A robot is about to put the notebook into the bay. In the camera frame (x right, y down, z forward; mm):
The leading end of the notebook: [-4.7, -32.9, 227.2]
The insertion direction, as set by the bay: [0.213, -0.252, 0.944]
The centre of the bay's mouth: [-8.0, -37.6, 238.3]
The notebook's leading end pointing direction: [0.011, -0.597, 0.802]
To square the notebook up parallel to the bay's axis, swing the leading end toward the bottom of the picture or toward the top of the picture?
down
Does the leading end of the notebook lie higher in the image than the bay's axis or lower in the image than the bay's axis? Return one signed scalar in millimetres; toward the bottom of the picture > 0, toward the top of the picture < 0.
1.6
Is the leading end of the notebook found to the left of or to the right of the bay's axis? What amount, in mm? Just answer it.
right, 5.7 mm
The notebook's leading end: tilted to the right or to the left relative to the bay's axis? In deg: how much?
left, 11°
